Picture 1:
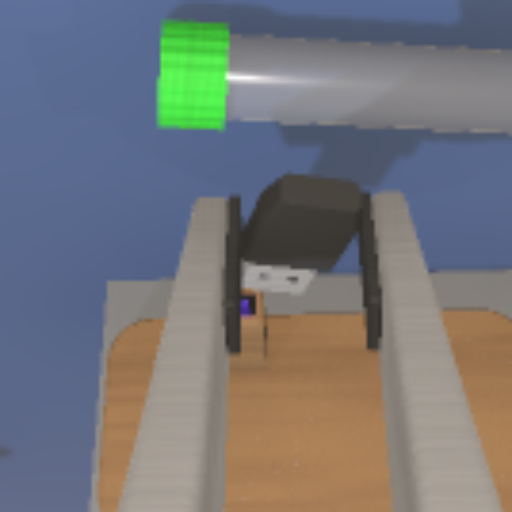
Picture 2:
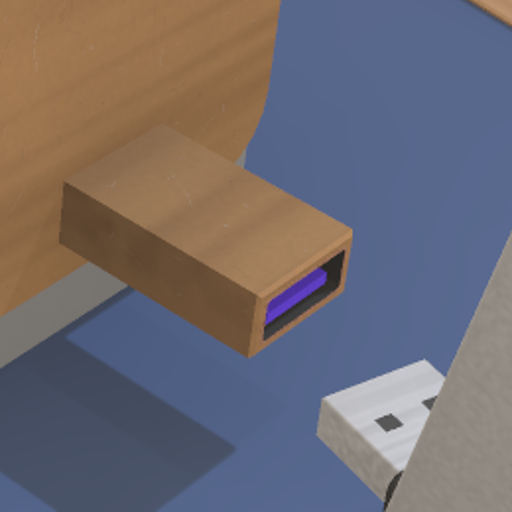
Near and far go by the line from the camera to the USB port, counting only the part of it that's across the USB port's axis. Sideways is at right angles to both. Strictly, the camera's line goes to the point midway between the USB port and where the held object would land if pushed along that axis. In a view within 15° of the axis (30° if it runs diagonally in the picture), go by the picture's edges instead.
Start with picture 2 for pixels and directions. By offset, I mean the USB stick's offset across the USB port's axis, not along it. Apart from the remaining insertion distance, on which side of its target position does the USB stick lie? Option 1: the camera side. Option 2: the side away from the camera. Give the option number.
1

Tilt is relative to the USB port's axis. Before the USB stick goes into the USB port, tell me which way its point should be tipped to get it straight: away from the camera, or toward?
Toward

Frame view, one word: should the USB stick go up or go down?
up

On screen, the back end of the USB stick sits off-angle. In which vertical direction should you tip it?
Up

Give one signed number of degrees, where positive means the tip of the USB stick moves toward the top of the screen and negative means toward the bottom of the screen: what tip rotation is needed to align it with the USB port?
-10

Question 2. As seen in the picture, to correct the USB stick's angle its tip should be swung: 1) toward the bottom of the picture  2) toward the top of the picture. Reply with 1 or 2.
1
